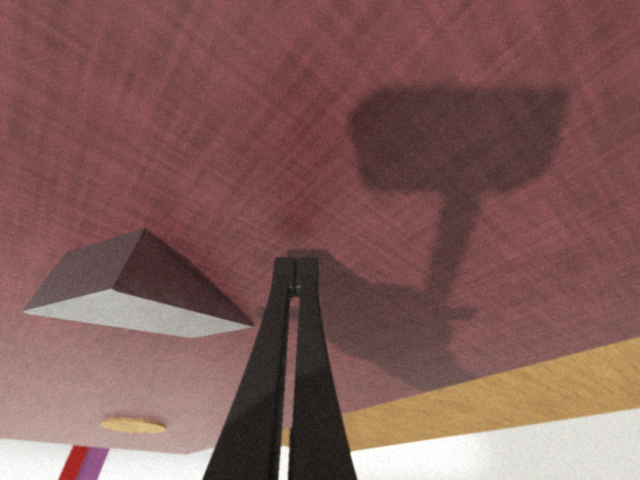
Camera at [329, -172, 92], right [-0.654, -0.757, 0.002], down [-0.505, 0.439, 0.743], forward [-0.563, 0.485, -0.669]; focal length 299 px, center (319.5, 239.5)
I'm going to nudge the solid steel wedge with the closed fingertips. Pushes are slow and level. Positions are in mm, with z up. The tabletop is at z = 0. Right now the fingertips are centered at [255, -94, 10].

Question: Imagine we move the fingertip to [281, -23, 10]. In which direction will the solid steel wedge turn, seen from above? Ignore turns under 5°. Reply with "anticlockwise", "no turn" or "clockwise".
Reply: no turn

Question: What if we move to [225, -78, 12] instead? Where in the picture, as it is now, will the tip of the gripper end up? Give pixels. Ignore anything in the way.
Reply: [314, 303]
